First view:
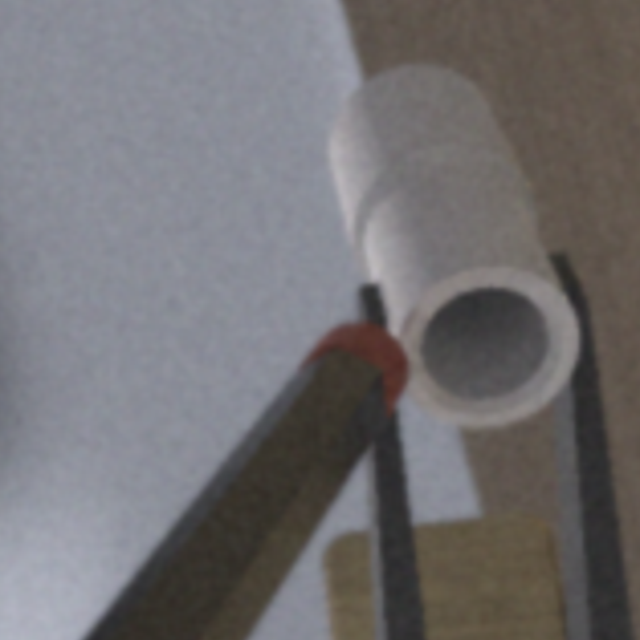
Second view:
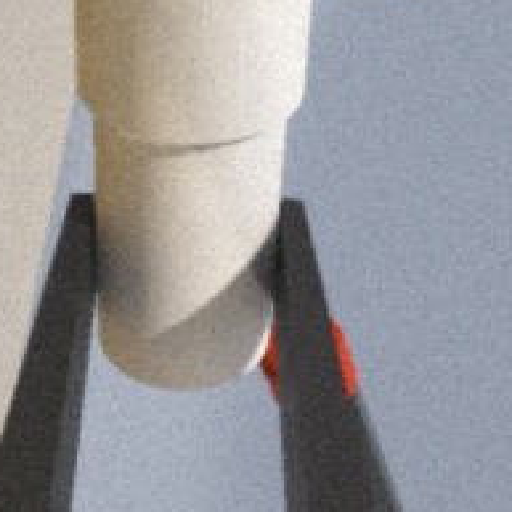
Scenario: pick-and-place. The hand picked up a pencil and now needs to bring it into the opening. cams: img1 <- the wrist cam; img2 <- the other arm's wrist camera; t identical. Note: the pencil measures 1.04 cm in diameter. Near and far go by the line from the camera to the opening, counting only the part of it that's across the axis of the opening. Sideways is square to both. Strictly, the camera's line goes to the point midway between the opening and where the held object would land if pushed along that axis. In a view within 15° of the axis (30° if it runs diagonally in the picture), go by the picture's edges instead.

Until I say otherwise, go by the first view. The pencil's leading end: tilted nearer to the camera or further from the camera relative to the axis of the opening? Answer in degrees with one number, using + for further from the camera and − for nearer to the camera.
13

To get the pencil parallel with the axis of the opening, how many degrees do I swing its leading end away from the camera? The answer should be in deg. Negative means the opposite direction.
-13

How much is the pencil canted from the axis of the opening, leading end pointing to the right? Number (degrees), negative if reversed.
16
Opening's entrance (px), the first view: (486, 349)
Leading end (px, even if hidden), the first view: (362, 365)
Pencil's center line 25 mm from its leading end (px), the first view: (299, 453)
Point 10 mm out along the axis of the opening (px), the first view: (502, 393)
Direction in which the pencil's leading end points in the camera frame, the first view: [0.38, -0.40, 0.84]
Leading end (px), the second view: (297, 341)
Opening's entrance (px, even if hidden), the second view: (183, 328)
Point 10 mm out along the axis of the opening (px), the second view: (181, 392)
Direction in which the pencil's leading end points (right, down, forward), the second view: [-0.30, -0.72, -0.62]
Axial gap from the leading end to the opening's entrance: 3.7 mm
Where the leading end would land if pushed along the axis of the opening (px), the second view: (300, 317)
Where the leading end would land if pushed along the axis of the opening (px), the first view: (358, 349)

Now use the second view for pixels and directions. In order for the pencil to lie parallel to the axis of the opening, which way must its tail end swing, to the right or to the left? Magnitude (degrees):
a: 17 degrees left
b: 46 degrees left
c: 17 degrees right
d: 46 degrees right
a

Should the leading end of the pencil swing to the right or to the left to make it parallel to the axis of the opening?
Right

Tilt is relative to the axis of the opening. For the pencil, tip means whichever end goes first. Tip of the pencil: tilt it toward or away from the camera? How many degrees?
Away, 11°

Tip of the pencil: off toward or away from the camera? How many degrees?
Toward, 11°
